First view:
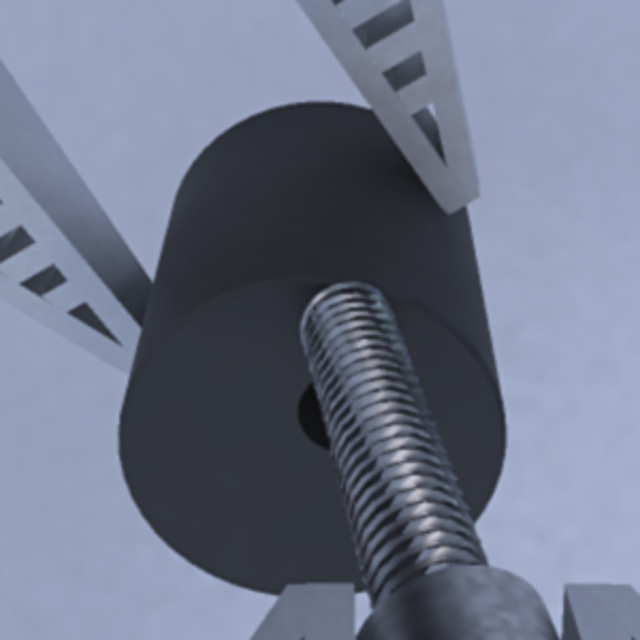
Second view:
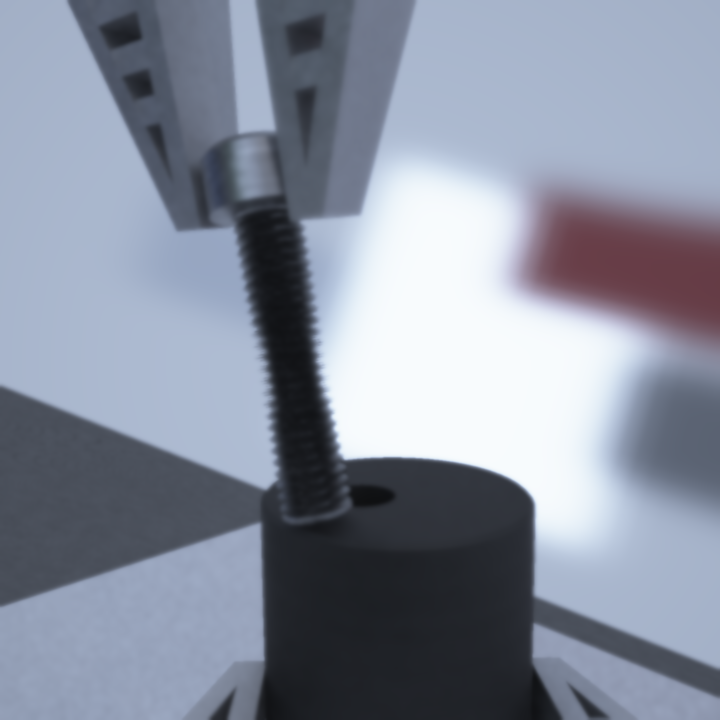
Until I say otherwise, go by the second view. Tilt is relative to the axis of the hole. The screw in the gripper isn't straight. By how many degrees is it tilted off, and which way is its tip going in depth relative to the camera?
6°, tip toward the camera
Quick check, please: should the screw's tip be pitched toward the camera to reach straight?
No
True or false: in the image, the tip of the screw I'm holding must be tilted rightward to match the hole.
False
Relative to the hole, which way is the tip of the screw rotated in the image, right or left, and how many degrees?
Right, 9 degrees
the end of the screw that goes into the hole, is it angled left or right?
right
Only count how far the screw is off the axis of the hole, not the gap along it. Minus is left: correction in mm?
5.1 mm
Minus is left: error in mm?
-5.1 mm
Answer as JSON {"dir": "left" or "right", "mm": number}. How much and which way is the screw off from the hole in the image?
{"dir": "left", "mm": 5.1}
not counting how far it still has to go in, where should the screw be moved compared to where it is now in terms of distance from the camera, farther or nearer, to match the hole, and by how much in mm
farther, 8.3 mm
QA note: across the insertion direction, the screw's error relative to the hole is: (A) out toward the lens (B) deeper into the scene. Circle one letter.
A
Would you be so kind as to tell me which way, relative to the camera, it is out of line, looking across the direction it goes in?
Toward the camera
